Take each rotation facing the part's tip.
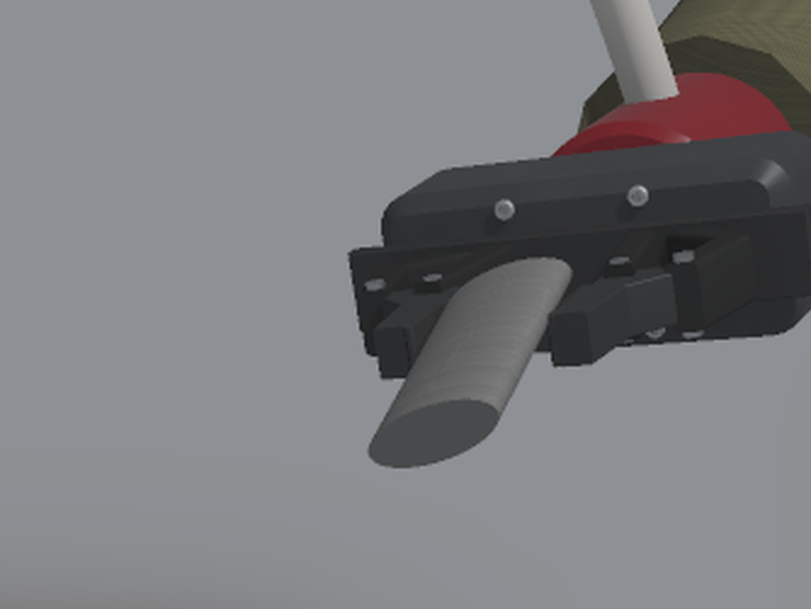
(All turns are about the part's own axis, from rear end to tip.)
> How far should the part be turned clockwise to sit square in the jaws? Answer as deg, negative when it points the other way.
18.1

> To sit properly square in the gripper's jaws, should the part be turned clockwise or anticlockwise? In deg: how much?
clockwise, 18.1°

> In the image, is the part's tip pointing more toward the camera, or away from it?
toward
